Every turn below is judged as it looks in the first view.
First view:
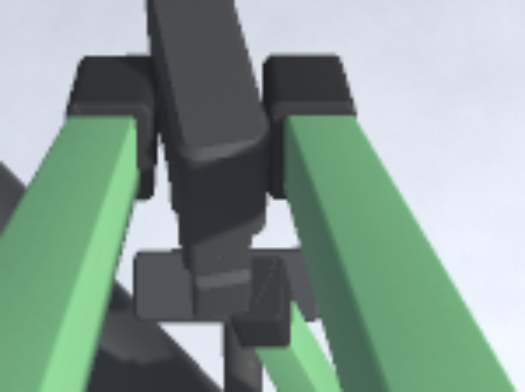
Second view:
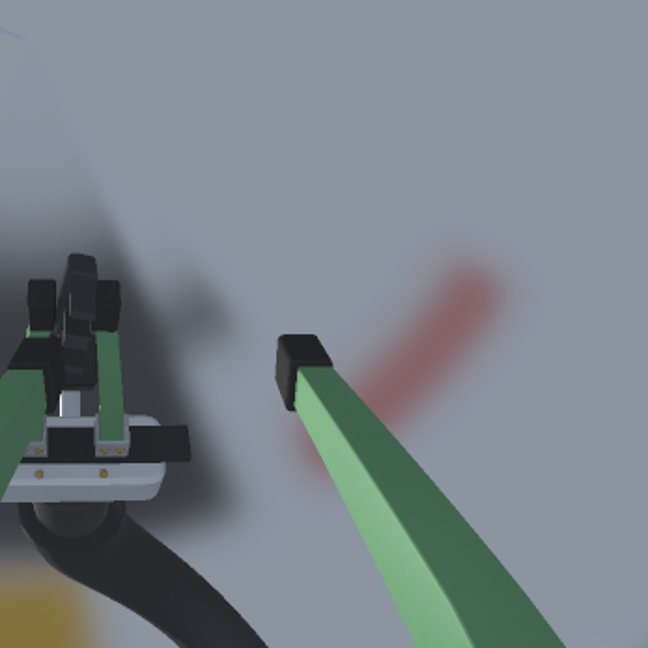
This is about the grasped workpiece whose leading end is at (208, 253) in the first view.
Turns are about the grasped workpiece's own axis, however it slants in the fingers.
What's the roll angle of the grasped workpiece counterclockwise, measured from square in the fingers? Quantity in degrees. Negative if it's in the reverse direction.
+10
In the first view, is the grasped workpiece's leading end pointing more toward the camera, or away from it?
away
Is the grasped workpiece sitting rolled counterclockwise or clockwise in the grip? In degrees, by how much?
10° counterclockwise
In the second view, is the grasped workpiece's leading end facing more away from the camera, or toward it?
toward
